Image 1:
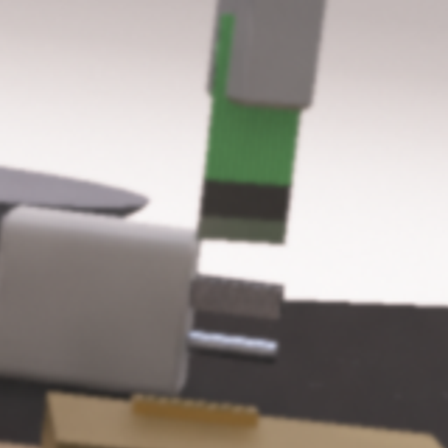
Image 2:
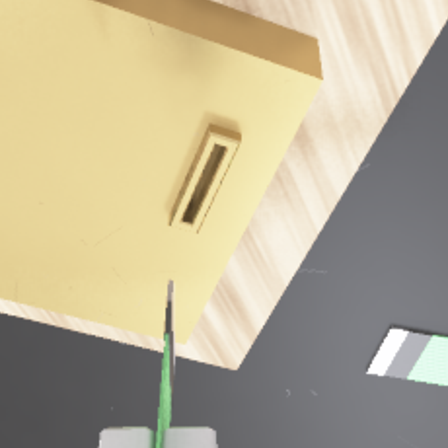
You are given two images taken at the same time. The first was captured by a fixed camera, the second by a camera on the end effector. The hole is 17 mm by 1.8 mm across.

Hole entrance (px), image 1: (195, 403)
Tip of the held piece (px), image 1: (240, 243)
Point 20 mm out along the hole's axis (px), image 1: (211, 282)
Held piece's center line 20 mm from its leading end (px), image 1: (255, 119)
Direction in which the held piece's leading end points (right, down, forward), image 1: [-0.10, 0.98, 0.16]
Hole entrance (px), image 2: (203, 186)
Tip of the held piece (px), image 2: (171, 320)
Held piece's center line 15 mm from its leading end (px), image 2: (165, 404)
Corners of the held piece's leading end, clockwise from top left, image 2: (168, 279), (173, 280), (175, 357), (170, 357)
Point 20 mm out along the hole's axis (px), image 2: (198, 272)
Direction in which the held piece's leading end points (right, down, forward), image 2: [-0.01, -0.69, 0.72]
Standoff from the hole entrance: 27.0 mm
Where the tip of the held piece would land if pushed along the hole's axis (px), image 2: (181, 198)
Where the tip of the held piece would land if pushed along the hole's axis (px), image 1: (219, 408)
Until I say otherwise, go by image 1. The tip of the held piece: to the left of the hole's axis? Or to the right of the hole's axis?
Right
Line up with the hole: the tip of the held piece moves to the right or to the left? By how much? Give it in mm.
Left, 3.9 mm
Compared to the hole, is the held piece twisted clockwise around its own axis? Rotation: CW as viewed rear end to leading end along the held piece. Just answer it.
No
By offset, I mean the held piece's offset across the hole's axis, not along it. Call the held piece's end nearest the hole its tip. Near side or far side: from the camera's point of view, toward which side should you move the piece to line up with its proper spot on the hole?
Far side
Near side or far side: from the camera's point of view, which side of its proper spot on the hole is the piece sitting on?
Near side
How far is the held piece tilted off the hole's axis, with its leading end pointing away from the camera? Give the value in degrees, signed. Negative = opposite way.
0
